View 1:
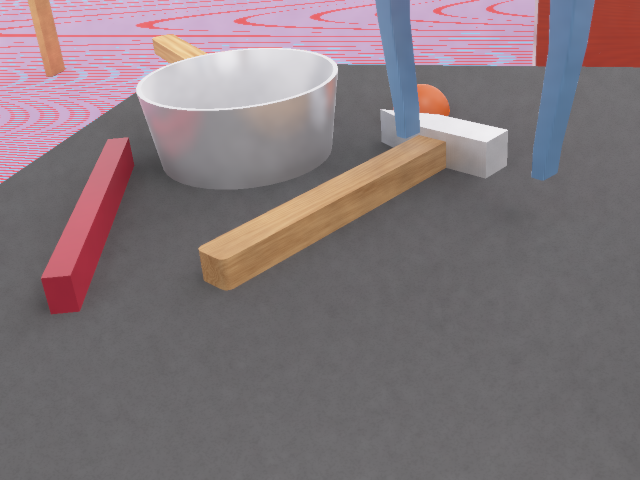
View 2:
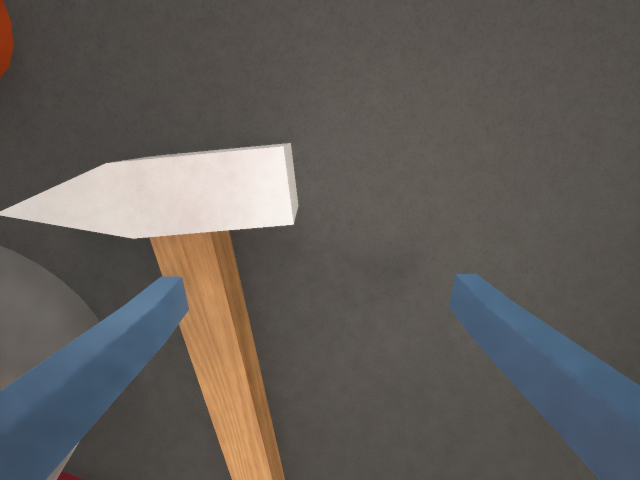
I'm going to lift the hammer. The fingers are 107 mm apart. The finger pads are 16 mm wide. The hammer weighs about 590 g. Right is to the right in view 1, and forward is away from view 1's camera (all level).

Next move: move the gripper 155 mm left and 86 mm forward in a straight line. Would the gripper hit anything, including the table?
Yes.
